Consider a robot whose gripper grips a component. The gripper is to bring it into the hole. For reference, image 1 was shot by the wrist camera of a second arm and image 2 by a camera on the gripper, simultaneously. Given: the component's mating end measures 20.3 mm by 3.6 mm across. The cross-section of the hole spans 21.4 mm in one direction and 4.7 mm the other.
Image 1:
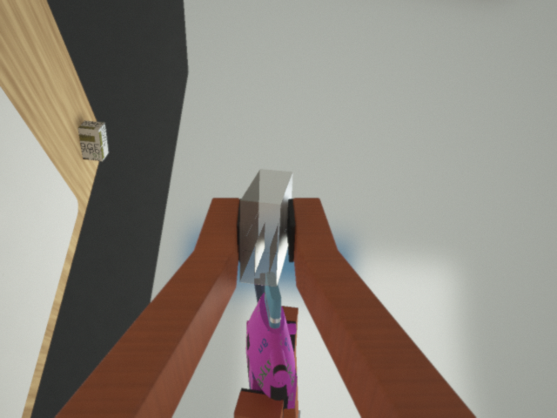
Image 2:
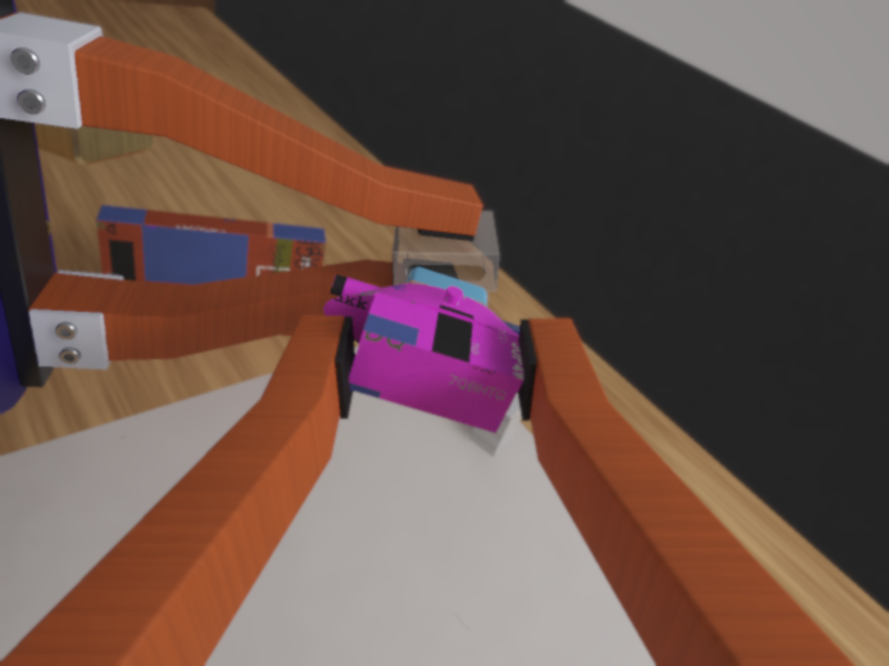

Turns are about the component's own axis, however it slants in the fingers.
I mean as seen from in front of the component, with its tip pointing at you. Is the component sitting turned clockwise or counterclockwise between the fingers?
counterclockwise
